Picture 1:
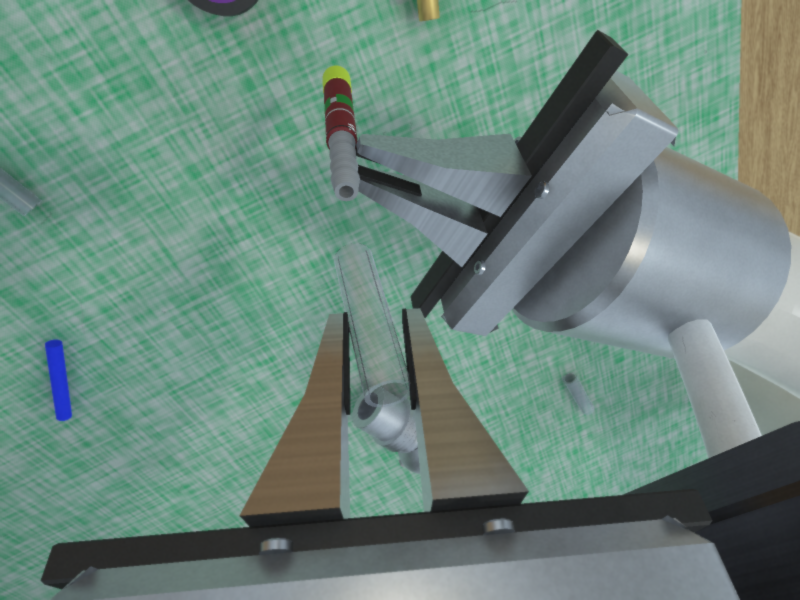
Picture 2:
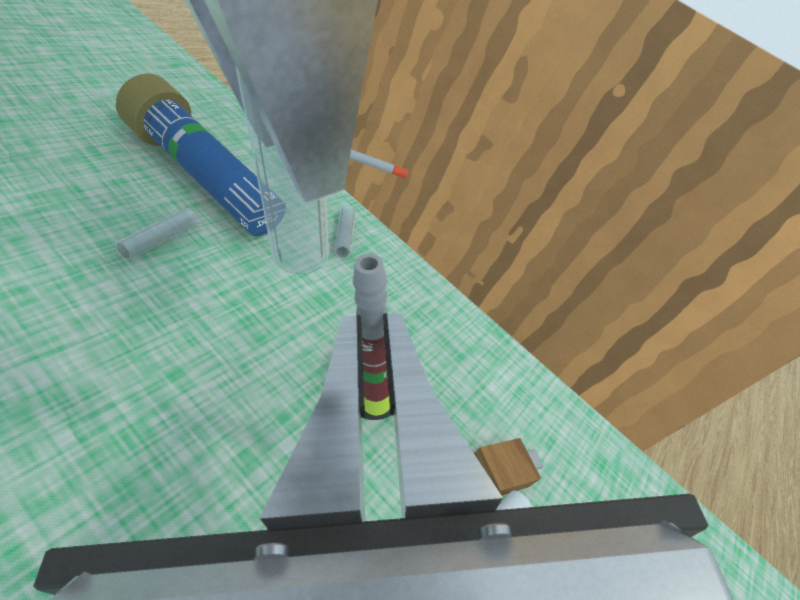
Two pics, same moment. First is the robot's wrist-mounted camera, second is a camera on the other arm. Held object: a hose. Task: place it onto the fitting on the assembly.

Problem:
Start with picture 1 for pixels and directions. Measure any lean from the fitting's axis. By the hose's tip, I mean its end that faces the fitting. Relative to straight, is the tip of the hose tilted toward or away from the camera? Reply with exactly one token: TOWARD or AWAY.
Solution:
AWAY
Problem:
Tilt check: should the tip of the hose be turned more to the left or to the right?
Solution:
right
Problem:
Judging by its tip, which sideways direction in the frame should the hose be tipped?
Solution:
Right
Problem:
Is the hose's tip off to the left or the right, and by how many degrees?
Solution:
The left, 7°
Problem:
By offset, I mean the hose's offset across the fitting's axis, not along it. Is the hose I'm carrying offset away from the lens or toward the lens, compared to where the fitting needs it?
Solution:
It's offset away from the lens.
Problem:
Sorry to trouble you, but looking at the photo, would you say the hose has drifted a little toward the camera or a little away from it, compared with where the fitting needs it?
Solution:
away
